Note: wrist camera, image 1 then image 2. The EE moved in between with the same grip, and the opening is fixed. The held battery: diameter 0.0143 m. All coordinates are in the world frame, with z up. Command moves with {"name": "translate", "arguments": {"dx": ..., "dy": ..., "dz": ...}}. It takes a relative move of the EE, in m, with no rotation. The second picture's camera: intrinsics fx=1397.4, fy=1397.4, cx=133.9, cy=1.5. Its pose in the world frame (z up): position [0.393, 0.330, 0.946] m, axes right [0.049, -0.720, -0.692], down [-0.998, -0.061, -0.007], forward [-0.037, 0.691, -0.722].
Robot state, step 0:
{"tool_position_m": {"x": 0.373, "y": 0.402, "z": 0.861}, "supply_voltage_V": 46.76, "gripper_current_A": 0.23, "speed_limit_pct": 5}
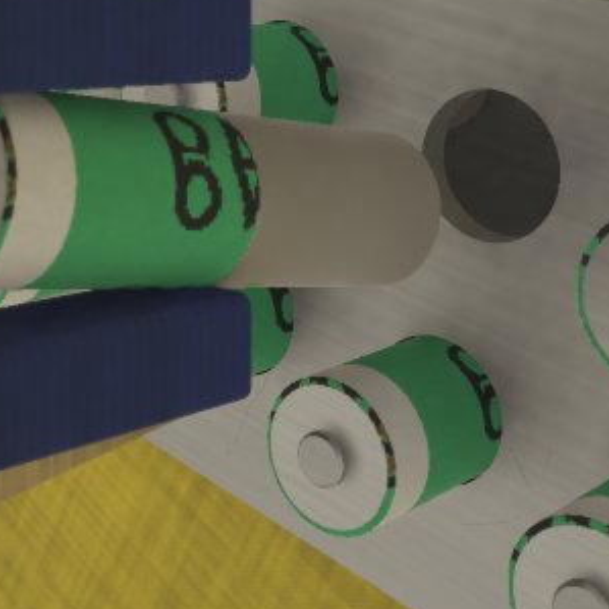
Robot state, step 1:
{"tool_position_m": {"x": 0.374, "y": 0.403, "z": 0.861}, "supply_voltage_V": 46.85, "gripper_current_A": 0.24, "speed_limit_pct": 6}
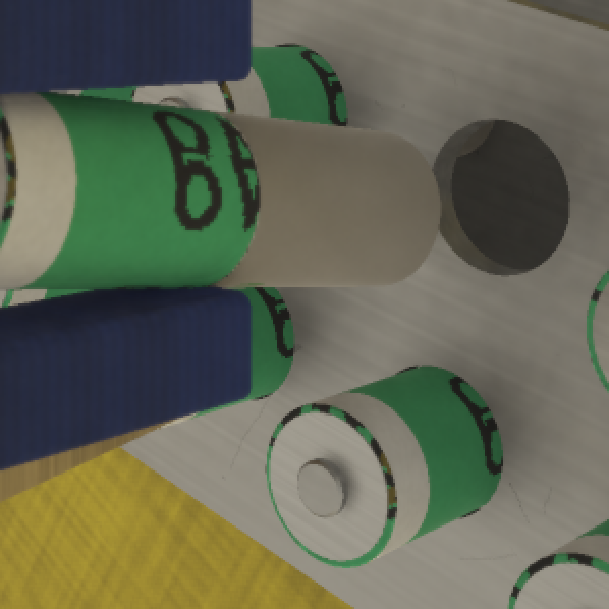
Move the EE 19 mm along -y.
{"name": "translate", "arguments": {"dx": 0.000, "dy": -0.019, "dz": 0.000}}

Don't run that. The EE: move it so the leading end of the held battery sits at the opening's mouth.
{"name": "translate", "arguments": {"dx": 0.001, "dy": -0.006, "dz": -0.011}}

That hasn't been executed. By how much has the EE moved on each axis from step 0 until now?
{"x": 0.001, "y": 0.001, "z": 0.000}

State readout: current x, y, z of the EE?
{"x": 0.374, "y": 0.403, "z": 0.861}
